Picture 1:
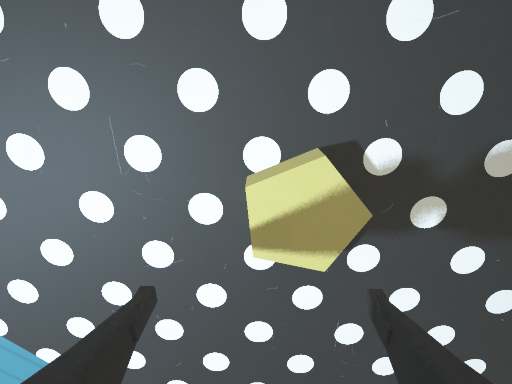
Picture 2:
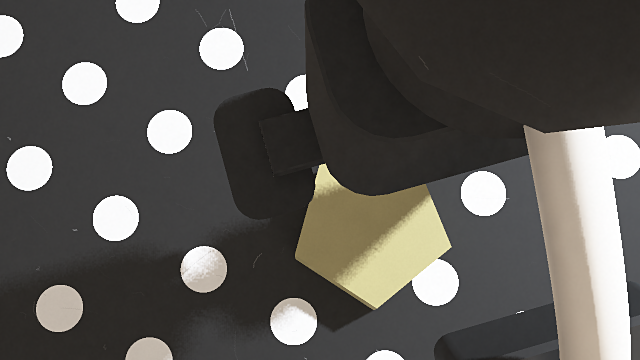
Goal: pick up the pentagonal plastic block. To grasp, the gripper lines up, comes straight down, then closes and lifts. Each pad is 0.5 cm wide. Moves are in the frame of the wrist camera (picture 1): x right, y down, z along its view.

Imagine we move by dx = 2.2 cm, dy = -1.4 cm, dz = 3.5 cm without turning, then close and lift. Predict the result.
It's held firmly, and lifts cleanly.

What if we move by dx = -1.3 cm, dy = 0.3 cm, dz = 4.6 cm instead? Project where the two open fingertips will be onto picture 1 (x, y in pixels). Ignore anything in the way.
[164, 268] and [307, 269]

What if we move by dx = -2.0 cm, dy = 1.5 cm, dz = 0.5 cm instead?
[112, 326] and [309, 329]
